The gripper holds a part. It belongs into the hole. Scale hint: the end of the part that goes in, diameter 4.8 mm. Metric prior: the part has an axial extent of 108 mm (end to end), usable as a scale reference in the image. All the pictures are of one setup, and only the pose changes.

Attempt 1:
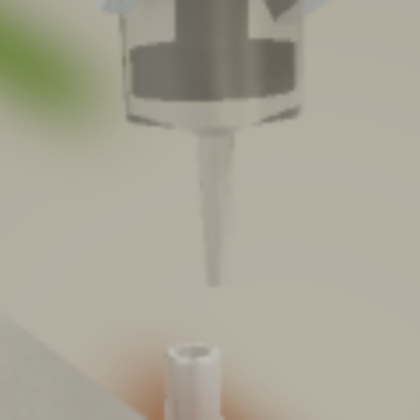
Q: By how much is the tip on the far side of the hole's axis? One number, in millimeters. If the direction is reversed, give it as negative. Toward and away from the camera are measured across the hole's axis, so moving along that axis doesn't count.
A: 3
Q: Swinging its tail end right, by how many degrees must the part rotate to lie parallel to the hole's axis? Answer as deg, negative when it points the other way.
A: 2.0

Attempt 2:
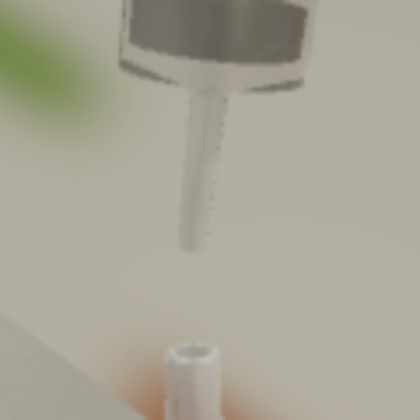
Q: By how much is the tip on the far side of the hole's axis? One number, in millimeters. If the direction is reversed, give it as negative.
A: -2
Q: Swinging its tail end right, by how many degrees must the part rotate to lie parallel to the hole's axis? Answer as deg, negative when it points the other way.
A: -6.0

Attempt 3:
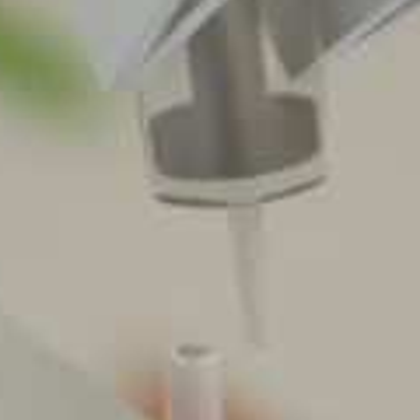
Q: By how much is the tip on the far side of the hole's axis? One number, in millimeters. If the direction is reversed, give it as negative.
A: 0
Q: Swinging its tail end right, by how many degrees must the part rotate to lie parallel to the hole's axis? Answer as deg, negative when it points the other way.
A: 7.1

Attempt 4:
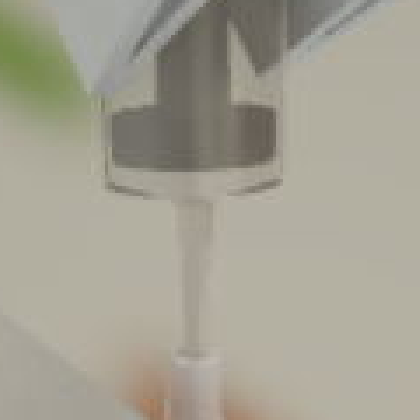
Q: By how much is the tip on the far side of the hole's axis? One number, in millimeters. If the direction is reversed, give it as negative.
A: -1
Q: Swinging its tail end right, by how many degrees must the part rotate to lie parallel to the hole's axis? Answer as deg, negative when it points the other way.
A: 1.0

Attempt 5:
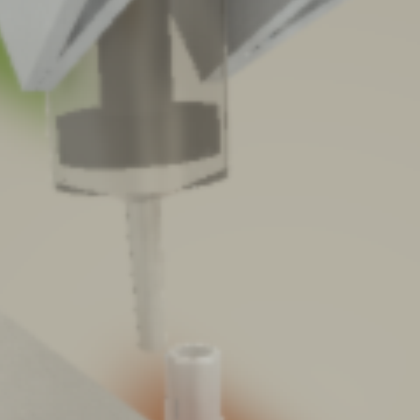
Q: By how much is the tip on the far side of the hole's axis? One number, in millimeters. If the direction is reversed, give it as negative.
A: 1
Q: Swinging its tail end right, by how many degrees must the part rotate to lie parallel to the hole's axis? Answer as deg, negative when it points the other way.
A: 2.3

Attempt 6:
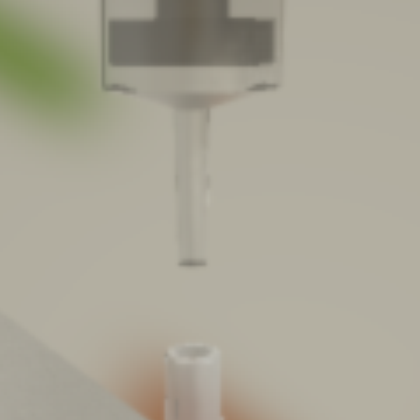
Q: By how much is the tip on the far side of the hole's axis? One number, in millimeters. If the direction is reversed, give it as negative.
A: 0
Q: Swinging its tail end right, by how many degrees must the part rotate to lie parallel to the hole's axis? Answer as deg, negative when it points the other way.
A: 0.0

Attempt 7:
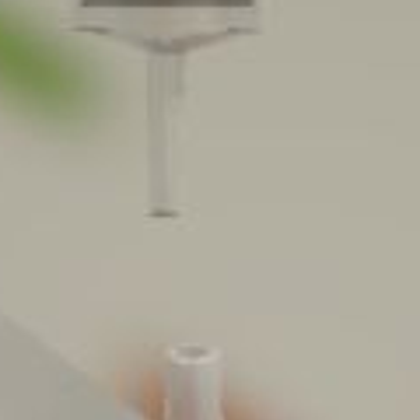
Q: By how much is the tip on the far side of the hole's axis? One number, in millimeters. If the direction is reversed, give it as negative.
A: -3
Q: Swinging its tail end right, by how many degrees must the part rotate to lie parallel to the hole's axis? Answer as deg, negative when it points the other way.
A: -1.3

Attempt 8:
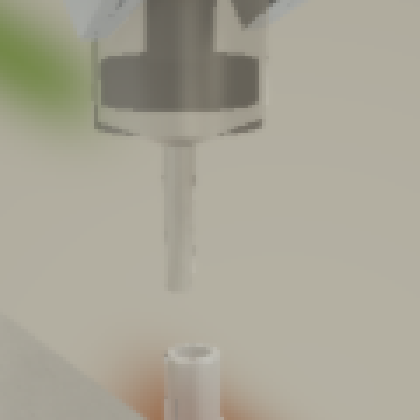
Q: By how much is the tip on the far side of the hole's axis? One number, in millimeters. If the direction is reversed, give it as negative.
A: 7
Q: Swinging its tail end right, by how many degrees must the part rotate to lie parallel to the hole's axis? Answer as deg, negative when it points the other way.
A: -0.3
